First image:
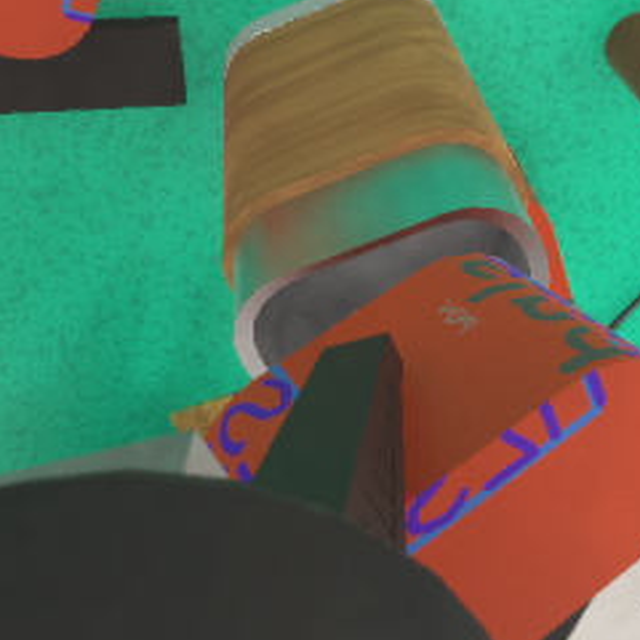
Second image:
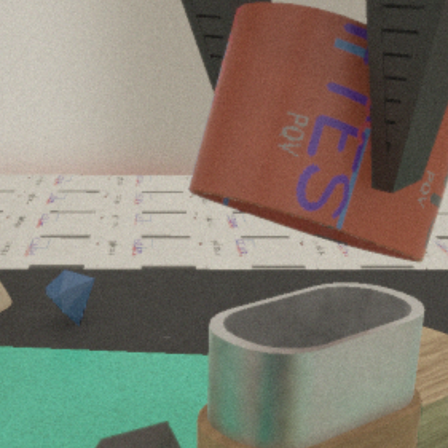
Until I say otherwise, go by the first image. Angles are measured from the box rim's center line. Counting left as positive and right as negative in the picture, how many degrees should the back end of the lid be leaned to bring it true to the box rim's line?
21°

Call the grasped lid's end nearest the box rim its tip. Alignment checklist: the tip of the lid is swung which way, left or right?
left

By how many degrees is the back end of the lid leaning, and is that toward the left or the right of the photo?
21°, toward the right.

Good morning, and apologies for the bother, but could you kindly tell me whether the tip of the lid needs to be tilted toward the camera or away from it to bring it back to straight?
Toward

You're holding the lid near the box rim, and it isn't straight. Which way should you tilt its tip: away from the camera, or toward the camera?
toward

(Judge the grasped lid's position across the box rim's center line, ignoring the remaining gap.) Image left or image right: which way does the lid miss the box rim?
Image left

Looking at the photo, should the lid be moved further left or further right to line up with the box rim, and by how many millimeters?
Further right, 4.6 mm

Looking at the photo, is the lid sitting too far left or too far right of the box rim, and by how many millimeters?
Too far left, 4.6 mm
